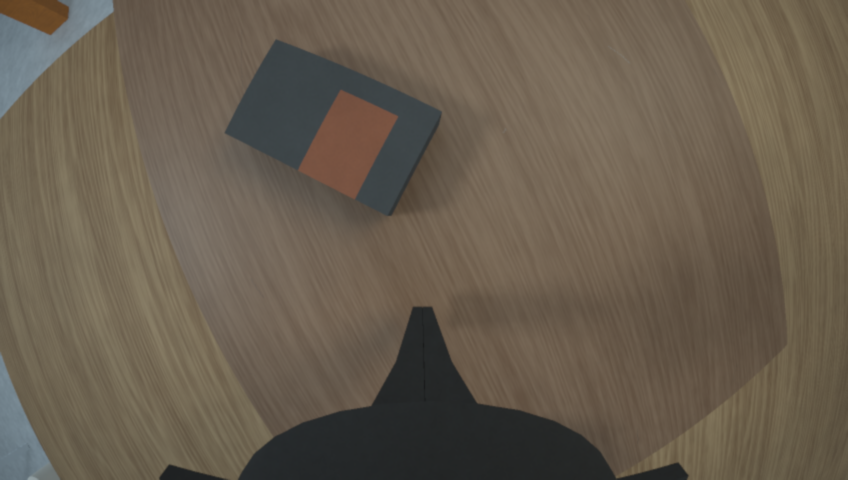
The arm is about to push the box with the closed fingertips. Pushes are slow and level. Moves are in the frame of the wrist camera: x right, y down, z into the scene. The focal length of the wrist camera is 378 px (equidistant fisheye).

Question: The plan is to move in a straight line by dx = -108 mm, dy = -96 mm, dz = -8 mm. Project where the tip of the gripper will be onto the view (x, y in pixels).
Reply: (197, 114)

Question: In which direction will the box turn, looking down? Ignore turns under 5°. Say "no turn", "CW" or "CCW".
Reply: no turn

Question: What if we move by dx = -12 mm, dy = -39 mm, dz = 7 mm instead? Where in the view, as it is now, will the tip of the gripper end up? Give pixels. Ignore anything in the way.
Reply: (394, 231)
